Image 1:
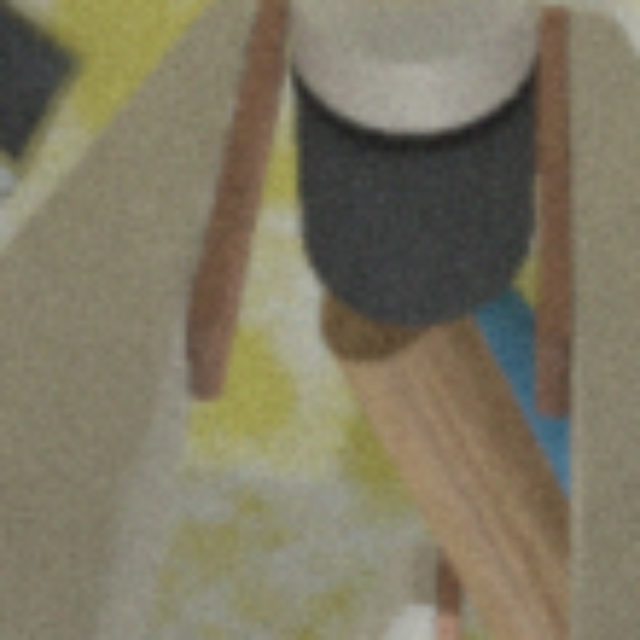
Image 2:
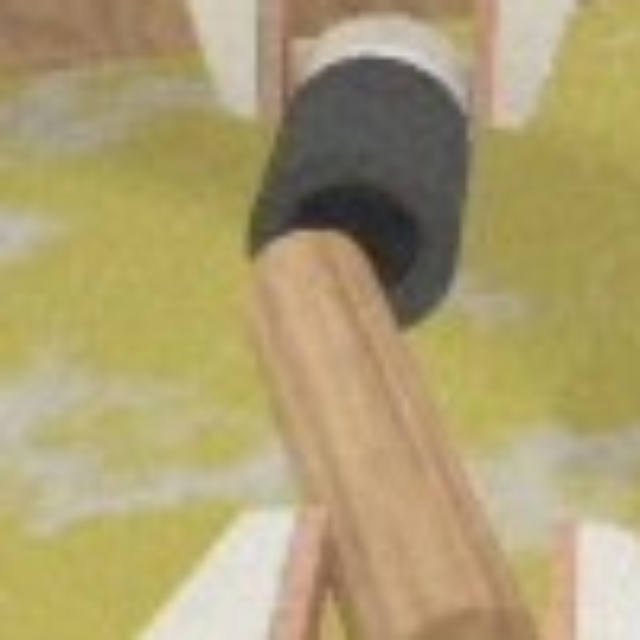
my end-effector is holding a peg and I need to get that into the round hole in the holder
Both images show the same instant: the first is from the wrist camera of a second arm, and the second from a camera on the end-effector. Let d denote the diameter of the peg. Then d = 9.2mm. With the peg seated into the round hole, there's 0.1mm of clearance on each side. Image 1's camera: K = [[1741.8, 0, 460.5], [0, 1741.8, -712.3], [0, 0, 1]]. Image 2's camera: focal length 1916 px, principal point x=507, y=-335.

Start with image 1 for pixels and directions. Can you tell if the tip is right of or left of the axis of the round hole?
left
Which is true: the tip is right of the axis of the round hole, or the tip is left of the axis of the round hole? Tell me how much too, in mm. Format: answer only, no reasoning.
left, 2.4 mm
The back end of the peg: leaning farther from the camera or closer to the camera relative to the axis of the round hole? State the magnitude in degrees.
closer, 3°
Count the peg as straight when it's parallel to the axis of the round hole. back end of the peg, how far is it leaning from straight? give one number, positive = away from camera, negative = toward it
-3°
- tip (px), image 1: x=382, y=296
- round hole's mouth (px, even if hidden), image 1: x=417, y=215
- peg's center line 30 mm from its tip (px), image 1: x=532, y=572
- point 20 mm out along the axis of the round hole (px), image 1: x=420, y=414
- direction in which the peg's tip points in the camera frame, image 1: [-0.35, -0.87, -0.35]
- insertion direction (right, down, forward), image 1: [0.00, -0.91, -0.41]
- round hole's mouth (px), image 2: x=352, y=247
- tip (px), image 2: x=305, y=290
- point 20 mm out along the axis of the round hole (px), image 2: x=311, y=426
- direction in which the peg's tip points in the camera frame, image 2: [-0.31, -0.24, 0.92]
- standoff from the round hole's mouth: 6.8 mm
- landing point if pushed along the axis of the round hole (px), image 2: x=319, y=235
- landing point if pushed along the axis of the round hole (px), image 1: x=380, y=225
